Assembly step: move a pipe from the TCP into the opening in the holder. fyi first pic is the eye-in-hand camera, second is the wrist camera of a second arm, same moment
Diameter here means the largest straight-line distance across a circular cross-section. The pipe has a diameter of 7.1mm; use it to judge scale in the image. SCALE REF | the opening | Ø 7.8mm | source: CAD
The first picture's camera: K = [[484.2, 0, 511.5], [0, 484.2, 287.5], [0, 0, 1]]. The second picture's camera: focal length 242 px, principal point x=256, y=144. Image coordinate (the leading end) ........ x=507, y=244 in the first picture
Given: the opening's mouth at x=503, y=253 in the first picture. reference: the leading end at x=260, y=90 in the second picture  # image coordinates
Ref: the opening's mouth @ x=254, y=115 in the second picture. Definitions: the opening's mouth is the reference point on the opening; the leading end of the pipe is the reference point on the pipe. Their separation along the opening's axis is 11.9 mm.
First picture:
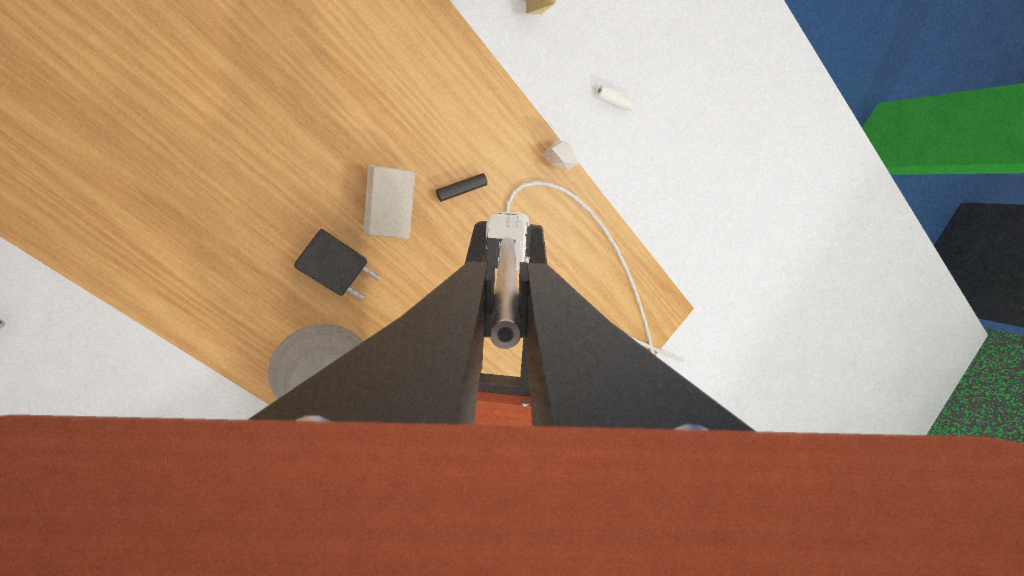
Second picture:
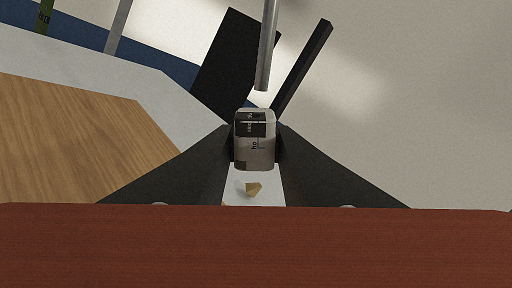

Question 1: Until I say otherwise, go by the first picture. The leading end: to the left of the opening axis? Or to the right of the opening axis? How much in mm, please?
Right, 3.4 mm
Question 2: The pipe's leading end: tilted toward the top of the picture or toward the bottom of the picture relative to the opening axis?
Up
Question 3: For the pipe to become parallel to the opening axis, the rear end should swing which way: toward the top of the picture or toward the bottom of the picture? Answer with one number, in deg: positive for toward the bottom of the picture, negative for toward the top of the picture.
-2
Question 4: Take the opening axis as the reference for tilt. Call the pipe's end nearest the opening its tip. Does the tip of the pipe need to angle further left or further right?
Further right
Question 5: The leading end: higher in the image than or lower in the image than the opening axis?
Higher
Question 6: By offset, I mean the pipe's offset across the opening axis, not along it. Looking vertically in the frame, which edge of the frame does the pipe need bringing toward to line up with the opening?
The bottom edge
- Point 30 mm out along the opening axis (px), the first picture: x=496, y=261
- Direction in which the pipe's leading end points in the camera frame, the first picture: [0.00, -0.23, 0.97]
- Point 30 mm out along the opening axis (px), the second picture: x=255, y=52
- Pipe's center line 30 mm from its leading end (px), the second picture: x=269, y=26
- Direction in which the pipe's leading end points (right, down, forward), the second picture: [-0.13, 0.92, 0.37]
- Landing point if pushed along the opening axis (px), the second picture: x=260, y=112
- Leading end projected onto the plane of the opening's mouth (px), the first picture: x=510, y=241
